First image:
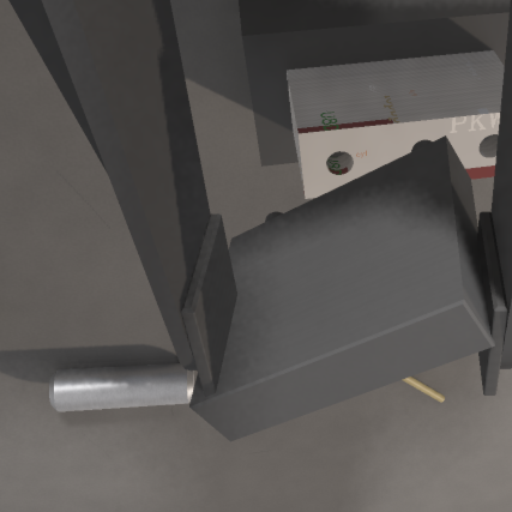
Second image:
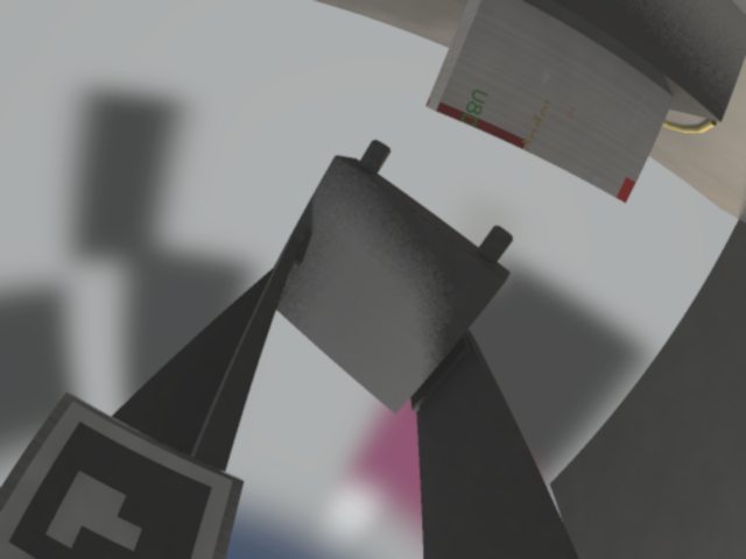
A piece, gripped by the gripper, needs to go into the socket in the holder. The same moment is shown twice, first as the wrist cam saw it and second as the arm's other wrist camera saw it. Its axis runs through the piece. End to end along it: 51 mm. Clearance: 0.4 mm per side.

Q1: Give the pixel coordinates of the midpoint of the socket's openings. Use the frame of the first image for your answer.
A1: [416, 154]
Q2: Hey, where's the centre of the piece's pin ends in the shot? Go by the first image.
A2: [348, 186]
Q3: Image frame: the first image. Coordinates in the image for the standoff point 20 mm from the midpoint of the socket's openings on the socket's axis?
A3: [437, 207]
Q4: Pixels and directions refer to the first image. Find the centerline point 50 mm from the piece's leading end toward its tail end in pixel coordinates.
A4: [335, 375]
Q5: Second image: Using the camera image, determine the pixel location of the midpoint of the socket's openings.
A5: [529, 152]
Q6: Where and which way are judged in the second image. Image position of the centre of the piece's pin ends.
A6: [442, 184]
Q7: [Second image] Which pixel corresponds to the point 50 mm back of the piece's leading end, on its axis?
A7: [334, 344]
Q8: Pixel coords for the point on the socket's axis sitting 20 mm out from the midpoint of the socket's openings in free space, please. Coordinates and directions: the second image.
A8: [494, 225]
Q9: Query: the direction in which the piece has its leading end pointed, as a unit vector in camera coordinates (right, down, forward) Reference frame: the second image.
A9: [0.51, -0.77, -0.38]
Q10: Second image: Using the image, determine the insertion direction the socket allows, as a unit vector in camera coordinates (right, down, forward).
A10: [0.34, -0.84, -0.43]
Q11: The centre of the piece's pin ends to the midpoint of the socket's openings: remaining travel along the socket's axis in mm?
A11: 15 mm
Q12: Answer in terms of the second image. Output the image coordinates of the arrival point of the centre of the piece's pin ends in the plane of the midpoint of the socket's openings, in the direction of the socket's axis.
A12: [468, 124]
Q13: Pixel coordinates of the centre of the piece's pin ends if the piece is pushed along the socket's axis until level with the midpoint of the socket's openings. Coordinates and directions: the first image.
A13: [338, 147]
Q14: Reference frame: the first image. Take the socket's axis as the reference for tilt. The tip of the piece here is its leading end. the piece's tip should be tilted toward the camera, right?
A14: yes
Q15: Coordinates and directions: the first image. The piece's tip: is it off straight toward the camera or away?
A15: Away, by 3.1°.
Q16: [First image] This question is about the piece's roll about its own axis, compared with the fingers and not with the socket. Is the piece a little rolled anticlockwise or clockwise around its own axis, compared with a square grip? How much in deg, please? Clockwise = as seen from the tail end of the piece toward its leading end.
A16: anticlockwise, 28.7°
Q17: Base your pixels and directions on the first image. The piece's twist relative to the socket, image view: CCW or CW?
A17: CCW
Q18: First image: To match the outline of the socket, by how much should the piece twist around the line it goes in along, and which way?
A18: Clockwise, 28.7°.
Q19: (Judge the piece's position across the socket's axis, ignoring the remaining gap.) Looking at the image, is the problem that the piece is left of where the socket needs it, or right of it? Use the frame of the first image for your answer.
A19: It's left of it.
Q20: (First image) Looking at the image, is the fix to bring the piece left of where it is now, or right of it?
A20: The fix is to bring it right.
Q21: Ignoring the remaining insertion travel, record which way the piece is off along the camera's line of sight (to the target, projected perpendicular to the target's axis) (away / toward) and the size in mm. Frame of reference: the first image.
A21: Toward, 8 mm
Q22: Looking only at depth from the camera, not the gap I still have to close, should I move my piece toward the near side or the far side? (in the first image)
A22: Toward the far side.
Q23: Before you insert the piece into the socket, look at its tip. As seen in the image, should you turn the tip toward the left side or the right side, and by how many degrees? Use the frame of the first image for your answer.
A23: The left side, 10.2 degrees
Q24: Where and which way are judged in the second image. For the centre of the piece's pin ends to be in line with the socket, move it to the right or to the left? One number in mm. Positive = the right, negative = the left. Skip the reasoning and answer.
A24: 15
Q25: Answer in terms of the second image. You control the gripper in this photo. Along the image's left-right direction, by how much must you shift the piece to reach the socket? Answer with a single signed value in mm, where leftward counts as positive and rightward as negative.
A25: -15 mm
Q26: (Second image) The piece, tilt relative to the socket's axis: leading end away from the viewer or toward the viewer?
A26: away
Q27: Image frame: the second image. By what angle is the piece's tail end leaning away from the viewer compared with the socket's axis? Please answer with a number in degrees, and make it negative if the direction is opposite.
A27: -3.9
